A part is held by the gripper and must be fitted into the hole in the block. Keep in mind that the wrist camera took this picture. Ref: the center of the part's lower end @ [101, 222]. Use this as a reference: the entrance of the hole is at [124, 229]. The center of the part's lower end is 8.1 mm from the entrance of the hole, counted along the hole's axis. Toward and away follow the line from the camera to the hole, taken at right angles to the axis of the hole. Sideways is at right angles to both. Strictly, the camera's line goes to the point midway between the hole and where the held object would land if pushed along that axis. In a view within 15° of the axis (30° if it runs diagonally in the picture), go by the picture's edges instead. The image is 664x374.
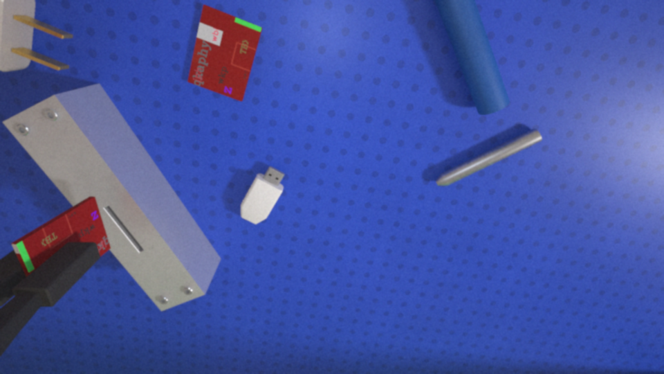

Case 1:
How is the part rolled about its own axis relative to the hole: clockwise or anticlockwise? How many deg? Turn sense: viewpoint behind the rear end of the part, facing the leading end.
Clockwise, 25°
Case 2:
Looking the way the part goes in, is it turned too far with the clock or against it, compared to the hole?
With it
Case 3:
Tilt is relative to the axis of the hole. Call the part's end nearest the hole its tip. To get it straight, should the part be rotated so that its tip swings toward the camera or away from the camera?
Away from the camera
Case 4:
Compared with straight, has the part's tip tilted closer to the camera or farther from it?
Closer to the camera.
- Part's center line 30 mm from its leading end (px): [33, 270]
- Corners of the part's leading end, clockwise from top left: [90, 195], [95, 196], [111, 247], [106, 247]
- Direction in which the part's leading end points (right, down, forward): [0.16, -0.43, 0.89]
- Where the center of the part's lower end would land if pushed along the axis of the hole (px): [112, 213]
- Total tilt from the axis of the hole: 10°
